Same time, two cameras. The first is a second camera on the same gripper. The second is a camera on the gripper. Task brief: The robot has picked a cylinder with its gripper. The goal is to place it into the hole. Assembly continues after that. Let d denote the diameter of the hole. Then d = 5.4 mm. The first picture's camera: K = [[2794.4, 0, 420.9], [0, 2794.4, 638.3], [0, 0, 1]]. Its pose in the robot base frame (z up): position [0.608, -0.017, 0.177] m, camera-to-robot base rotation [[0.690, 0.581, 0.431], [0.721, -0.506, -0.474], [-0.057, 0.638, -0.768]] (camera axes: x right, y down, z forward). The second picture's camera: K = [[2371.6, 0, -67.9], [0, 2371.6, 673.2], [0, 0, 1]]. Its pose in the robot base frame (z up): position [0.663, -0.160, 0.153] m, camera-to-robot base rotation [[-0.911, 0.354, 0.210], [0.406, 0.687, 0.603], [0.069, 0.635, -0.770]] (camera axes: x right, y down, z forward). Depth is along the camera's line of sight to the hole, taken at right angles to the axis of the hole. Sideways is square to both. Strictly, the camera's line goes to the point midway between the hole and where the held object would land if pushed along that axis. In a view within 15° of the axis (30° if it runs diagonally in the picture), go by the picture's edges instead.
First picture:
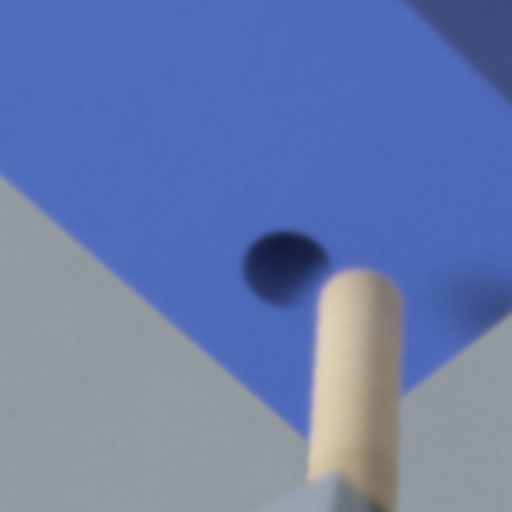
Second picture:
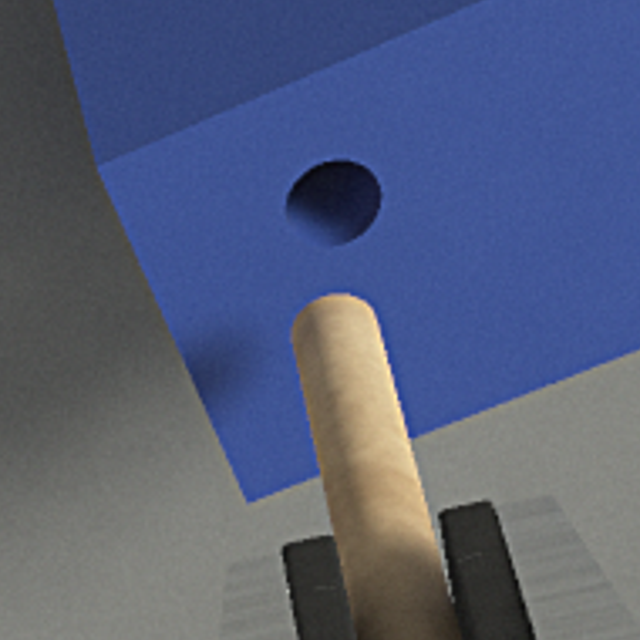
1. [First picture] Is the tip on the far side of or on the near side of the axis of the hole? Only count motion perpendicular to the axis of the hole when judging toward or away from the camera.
Near side
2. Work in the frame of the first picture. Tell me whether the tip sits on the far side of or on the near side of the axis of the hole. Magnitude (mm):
1.9 mm to the near side
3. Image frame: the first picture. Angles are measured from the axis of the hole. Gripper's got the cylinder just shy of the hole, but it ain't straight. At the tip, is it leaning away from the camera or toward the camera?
Toward
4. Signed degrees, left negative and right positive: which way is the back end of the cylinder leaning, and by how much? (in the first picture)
+3°
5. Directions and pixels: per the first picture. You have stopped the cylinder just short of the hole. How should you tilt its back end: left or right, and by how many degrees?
Left, 3°
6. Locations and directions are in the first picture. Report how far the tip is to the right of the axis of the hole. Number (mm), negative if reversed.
4.5
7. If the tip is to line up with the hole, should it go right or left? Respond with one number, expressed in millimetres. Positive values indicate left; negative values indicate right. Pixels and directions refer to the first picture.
4.5
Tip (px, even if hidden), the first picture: [362, 299]
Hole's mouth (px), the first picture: [287, 269]
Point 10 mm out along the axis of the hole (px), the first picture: [270, 365]
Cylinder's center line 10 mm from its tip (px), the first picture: [357, 407]
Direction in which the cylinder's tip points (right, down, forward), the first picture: [0.01, -0.68, 0.73]
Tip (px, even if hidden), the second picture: [333, 326]
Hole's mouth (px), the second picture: [333, 204]
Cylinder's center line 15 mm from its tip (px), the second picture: [372, 489]
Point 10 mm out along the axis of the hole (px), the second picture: [371, 296]
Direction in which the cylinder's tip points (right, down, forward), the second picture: [0.00, -0.65, 0.76]
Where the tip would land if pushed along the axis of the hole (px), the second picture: [316, 282]
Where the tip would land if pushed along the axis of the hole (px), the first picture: [368, 254]
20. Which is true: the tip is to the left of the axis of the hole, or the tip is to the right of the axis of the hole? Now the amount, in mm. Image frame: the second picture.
2.4 mm left
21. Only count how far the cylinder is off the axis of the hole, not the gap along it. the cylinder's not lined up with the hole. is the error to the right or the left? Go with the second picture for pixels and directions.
to the left
